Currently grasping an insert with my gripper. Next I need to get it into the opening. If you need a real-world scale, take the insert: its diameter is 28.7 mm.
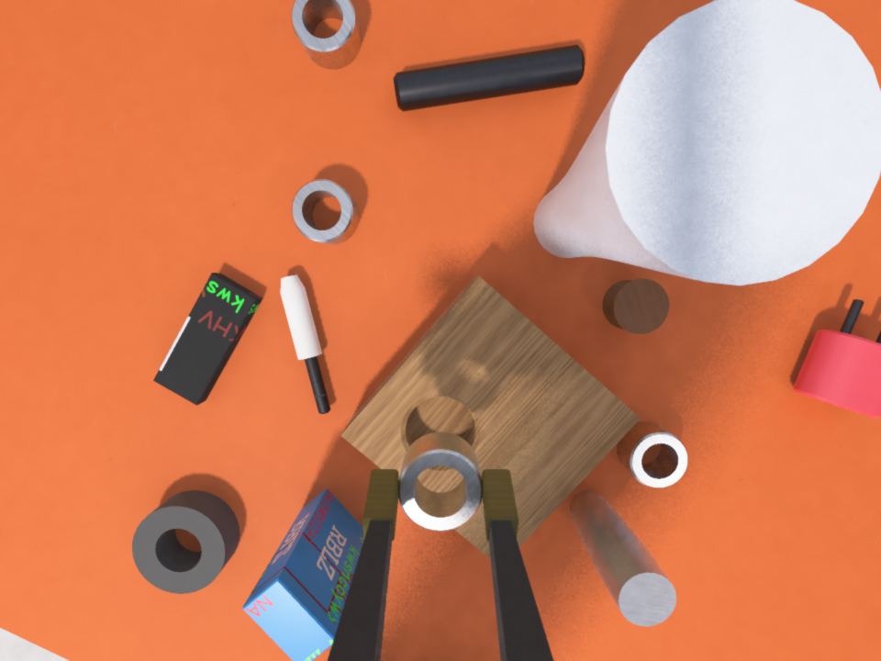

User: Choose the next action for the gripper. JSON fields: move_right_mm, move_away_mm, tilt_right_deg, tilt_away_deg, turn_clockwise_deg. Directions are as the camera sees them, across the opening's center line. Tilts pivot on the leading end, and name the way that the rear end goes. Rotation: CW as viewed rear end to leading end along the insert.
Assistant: {"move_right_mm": 0.1, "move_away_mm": -0.1, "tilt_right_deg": 0, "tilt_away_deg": 0, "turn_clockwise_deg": 0}
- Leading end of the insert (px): (440, 469)
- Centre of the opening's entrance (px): (440, 432)
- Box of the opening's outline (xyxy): [405, 397, 475, 466]
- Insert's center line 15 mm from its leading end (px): (440, 486)
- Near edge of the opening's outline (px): (440, 397)
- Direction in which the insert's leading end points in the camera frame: [0.00, -0.11, 0.99]
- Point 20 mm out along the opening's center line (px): (440, 447)
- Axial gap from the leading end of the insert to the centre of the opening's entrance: 42 mm
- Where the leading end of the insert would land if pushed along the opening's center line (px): (440, 432)
